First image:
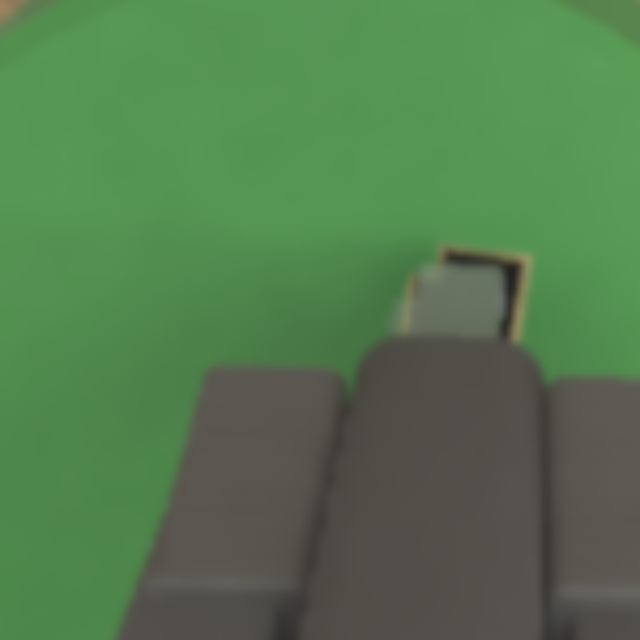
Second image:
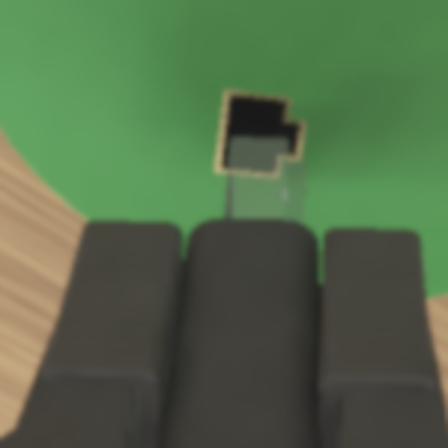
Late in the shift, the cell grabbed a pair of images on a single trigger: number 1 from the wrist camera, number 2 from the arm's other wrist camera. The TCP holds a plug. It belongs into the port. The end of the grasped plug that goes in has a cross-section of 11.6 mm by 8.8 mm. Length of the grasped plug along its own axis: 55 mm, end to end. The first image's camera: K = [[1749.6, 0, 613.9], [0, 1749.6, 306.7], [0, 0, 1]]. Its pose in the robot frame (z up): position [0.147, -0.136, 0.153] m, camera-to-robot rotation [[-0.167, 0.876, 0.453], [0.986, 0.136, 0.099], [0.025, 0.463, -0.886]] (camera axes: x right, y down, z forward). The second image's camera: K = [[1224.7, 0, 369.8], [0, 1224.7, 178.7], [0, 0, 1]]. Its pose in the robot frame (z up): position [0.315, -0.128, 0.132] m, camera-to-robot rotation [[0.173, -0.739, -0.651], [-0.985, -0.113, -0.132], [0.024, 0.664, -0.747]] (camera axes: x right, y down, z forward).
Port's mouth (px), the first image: x=475, y=315
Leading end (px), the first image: x=460, y=326
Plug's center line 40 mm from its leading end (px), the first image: x=427, y=620
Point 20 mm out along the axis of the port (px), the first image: x=464, y=436
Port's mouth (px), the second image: x=252, y=135
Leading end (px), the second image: x=259, y=174
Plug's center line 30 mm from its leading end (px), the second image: x=246, y=370
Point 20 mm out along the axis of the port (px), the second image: x=243, y=251
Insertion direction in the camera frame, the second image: [-0.02, -0.66, 0.75]
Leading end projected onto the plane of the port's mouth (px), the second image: x=261, y=146
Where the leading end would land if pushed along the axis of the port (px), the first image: x=463, y=297

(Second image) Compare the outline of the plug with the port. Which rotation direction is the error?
Counterclockwise

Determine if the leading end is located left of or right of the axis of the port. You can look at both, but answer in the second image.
Right

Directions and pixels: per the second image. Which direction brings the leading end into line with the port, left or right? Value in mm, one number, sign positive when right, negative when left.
-1.2

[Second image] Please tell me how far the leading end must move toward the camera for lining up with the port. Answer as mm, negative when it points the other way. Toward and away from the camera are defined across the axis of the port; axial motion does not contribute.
1.6

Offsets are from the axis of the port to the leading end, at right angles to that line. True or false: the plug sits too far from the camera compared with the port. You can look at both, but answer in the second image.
True

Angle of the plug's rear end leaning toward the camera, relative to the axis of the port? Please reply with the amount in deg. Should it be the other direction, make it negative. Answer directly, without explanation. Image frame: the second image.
0.0

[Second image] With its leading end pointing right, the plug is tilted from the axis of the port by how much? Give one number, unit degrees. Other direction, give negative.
0.0
